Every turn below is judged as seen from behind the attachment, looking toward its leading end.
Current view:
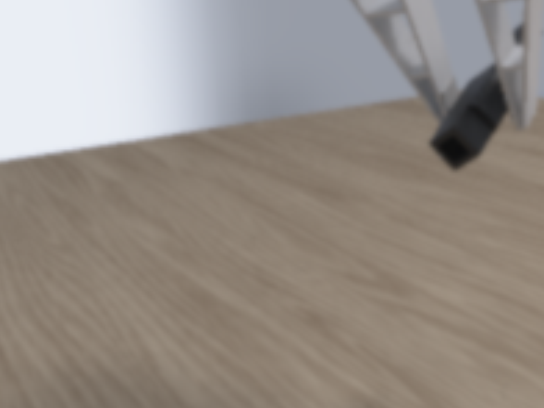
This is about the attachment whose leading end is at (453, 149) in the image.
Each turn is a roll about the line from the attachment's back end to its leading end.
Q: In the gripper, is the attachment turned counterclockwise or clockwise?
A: Clockwise
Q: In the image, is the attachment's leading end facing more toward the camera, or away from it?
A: Toward
